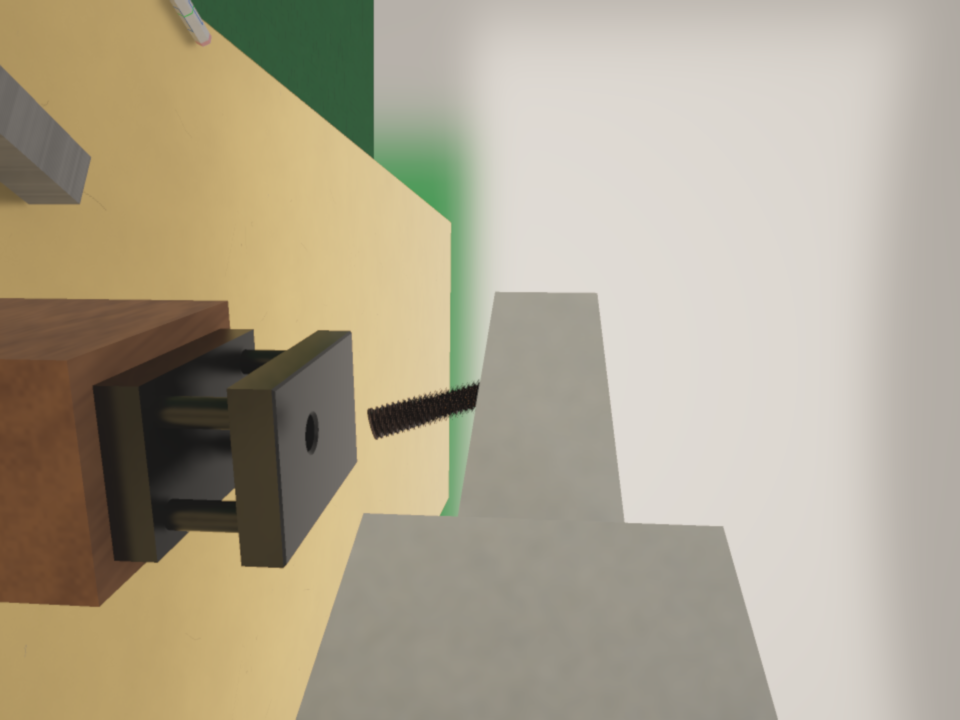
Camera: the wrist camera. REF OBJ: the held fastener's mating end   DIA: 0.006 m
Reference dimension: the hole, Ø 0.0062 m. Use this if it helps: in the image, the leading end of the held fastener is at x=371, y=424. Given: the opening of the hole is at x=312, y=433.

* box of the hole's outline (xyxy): [306, 414, 317, 451]
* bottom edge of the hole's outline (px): x=311, y=451
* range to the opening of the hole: 12.9 cm
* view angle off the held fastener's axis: 82 deg
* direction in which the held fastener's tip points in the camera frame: [-0.96, 0.26, -0.02]

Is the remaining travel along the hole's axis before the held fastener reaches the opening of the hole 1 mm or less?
no
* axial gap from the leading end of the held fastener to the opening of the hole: 8.5 mm
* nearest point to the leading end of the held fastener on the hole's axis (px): x=362, y=434
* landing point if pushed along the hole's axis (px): x=323, y=423

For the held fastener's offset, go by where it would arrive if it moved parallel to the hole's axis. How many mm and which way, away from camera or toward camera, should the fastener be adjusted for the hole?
6.5 mm toward the camera.

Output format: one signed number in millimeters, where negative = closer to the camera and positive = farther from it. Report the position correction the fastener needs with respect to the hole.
-6.5

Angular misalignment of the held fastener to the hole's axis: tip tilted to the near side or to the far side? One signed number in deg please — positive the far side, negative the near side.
-5

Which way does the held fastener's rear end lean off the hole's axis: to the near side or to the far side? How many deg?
far side, 5 deg
